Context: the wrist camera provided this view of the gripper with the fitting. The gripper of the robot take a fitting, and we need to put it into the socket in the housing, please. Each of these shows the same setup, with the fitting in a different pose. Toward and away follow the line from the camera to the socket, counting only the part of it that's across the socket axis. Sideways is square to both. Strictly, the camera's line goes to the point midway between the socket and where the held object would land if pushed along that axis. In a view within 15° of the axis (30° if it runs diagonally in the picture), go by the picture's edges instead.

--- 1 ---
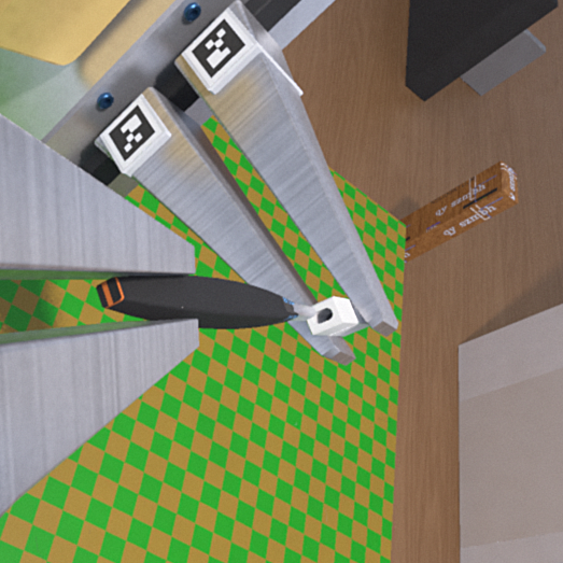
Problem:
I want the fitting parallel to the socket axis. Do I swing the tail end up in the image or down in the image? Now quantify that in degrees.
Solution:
0°
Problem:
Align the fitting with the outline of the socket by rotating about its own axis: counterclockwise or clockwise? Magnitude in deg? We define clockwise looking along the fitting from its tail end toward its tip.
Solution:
0°
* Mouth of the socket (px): (322, 315)
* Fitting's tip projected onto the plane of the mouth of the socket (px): (322, 315)

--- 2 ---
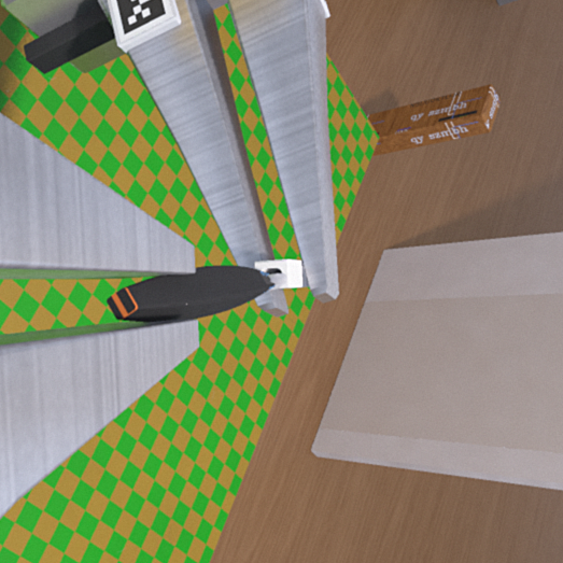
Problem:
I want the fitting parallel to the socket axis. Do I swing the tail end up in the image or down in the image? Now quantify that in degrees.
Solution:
Up, 2°
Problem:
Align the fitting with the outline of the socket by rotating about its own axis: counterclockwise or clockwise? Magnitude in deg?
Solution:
Clockwise, 29°
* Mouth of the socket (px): (271, 274)
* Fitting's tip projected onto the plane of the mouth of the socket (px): (284, 281)

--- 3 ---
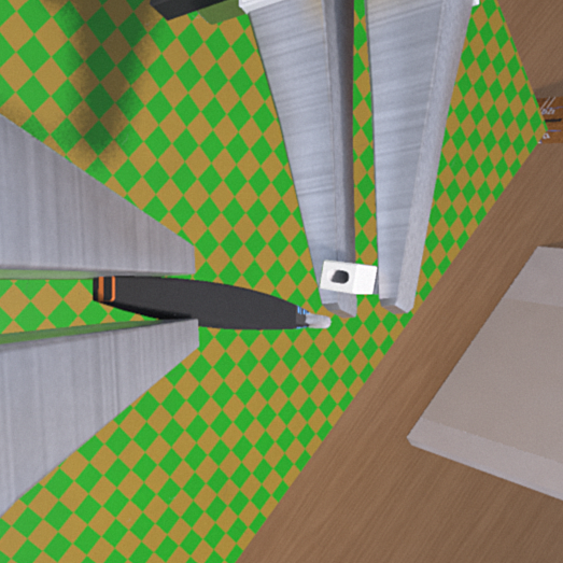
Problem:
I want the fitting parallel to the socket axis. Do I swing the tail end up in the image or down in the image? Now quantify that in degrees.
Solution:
Down, 5°
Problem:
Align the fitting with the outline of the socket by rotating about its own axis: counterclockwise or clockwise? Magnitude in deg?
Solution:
Clockwise, 12°
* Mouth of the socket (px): (338, 276)
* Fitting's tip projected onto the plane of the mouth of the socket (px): (330, 321)

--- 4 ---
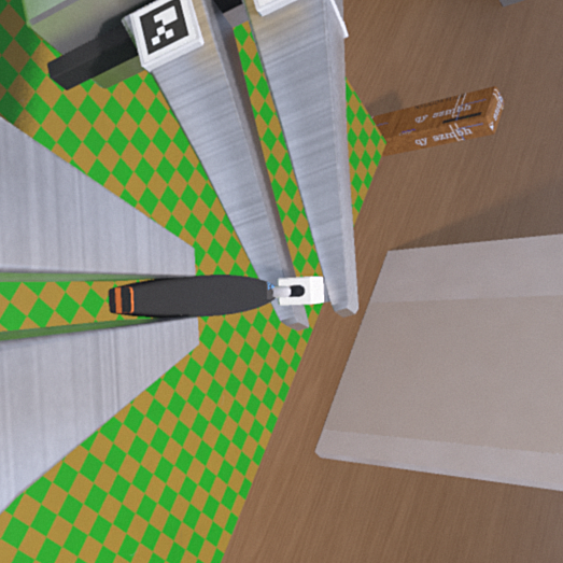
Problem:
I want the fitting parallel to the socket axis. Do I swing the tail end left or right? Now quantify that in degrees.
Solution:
0°
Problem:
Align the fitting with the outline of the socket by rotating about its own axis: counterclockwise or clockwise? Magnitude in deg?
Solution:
0°
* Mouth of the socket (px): (294, 291)
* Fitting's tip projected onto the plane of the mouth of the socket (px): (294, 291)

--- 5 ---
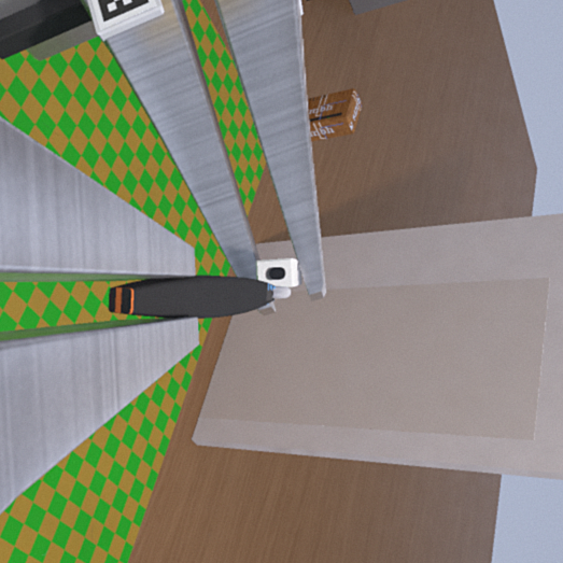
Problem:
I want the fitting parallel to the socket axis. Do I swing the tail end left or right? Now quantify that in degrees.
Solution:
Right, 10°
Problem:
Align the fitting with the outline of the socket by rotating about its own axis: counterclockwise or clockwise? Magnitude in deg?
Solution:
Counterclockwise, 7°
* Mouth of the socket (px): (274, 273)
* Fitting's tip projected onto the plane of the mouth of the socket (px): (282, 291)

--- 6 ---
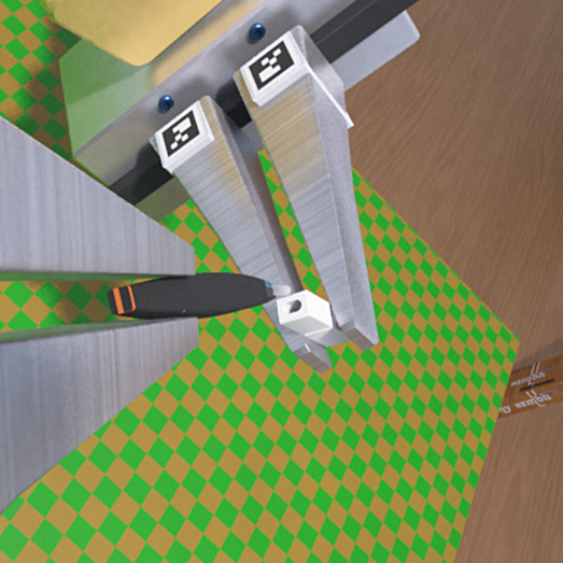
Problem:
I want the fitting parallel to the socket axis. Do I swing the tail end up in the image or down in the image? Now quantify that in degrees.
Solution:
Up, 8°
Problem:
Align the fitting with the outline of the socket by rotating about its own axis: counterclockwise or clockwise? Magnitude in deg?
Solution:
Counterclockwise, 1°
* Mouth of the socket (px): (292, 306)
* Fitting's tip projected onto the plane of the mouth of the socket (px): (304, 305)

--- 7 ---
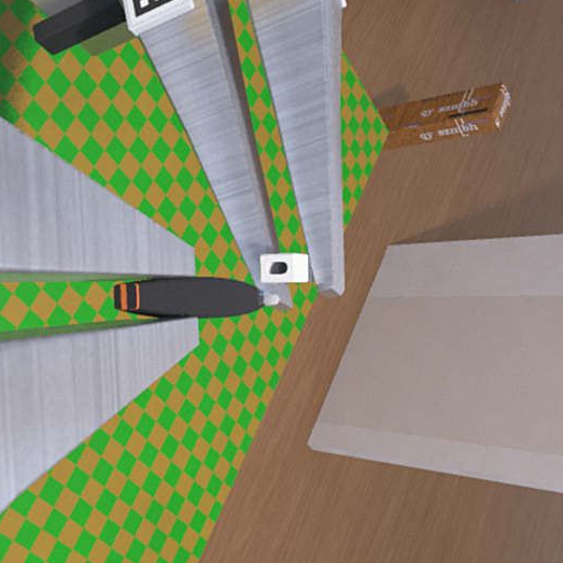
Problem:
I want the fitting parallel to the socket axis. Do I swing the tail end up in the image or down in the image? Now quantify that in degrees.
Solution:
Down, 2°
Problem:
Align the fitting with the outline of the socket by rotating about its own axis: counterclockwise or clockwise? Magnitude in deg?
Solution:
Clockwise, 2°
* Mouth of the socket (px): (277, 268)
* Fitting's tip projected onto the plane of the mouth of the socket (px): (272, 299)

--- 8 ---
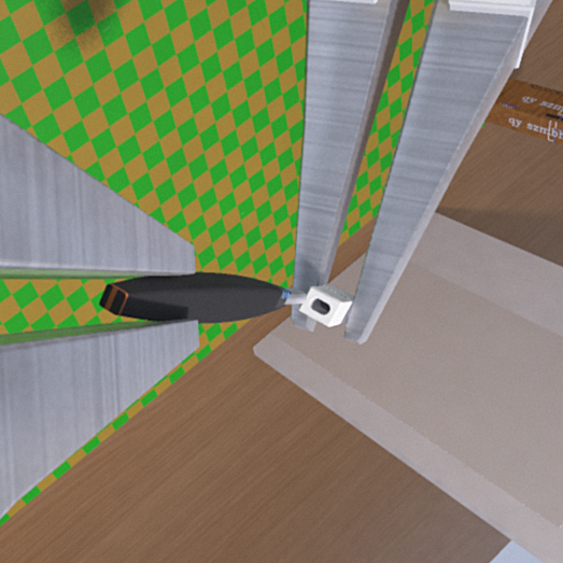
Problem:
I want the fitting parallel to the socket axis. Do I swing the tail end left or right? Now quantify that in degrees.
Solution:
Right, 4°
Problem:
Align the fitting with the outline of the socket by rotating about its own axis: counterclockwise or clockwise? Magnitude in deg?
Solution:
Clockwise, 2°
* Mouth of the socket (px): (319, 306)
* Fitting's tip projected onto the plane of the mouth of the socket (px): (308, 294)
